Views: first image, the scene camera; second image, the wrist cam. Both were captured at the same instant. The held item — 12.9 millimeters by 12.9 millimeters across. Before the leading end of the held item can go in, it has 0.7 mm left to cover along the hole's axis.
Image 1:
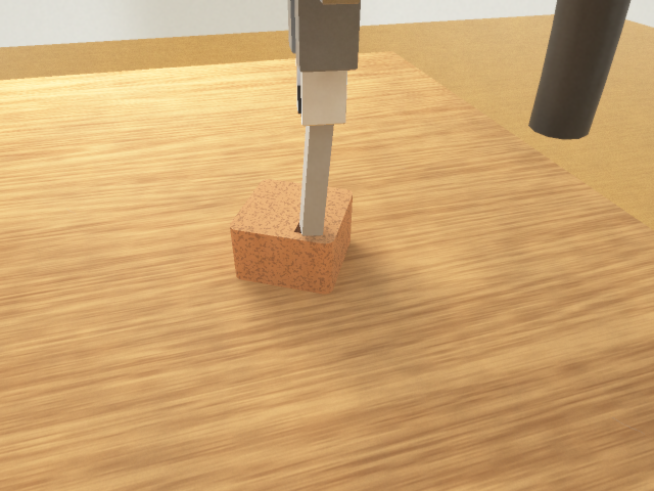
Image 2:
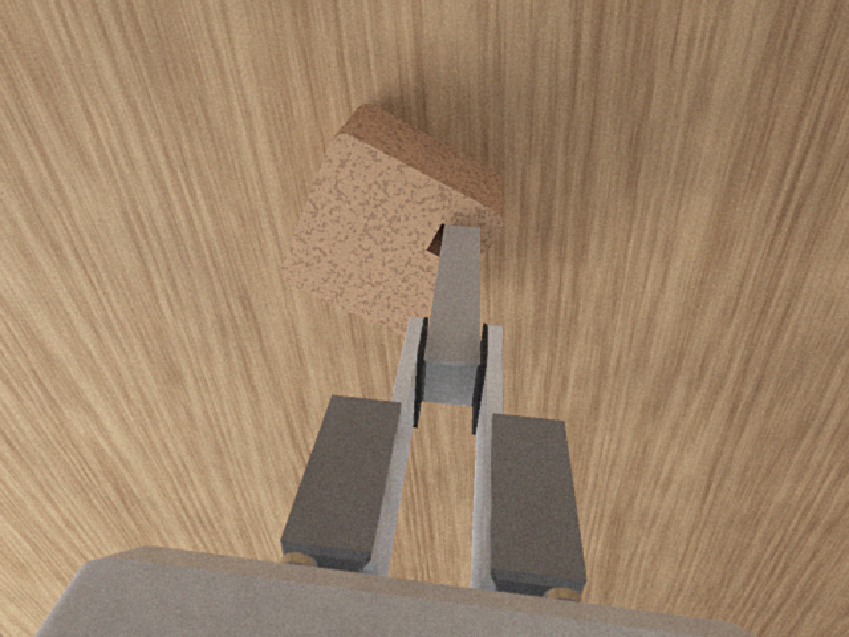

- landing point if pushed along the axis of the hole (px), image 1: (310, 231)
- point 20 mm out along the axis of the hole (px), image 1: (306, 200)
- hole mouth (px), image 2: (449, 244)
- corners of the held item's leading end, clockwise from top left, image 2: (446, 225), (478, 228), (474, 257), (444, 254)
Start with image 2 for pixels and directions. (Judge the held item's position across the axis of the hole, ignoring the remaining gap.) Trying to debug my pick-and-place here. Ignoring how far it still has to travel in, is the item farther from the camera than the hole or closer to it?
Closer
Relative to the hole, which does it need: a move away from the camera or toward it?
away
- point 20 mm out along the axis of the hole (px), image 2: (445, 272)
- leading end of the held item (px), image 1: (310, 230)
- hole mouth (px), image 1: (306, 227)
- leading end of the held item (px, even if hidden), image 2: (460, 241)
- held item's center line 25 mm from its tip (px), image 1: (313, 195)
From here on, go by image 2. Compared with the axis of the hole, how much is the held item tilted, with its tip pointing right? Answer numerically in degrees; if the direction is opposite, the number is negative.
-0.7
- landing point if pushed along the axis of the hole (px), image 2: (460, 241)
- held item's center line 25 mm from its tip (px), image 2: (458, 271)
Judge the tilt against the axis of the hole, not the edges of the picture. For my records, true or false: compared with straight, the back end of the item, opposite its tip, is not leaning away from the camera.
True
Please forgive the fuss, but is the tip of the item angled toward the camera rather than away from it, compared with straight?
No
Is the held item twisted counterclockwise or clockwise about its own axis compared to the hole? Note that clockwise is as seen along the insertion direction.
counterclockwise
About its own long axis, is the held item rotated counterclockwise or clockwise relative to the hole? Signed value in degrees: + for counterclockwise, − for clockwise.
23.7
